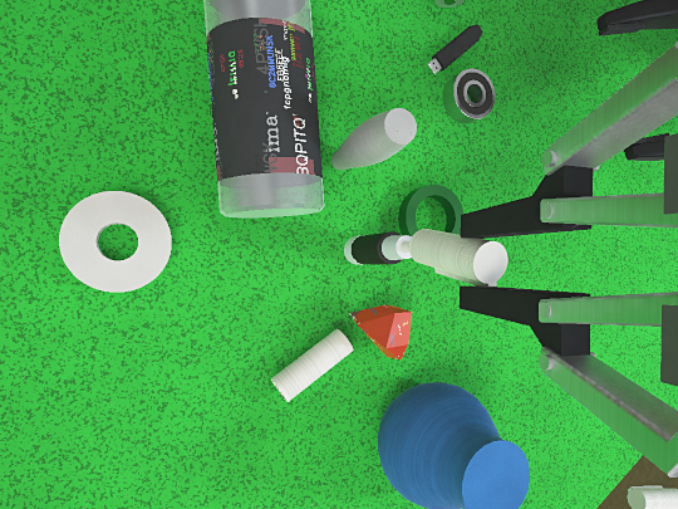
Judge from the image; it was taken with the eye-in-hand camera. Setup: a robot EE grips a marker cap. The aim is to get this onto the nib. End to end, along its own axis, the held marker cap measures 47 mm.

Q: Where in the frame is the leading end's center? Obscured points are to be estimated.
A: (423, 246)
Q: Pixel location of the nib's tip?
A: (416, 246)
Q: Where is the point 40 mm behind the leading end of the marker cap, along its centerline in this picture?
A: (479, 259)
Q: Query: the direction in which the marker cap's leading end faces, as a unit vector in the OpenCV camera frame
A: [-0.41, -0.17, 0.89]
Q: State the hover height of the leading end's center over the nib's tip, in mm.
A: 7 mm
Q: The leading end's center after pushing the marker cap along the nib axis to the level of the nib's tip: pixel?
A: (416, 246)
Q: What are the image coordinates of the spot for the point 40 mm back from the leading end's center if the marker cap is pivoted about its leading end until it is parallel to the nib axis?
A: (475, 242)
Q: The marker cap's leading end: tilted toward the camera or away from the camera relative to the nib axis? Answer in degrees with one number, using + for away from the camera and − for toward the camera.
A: -2
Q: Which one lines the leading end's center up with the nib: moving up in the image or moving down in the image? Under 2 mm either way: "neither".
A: neither
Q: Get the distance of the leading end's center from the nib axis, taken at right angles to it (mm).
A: 0 mm
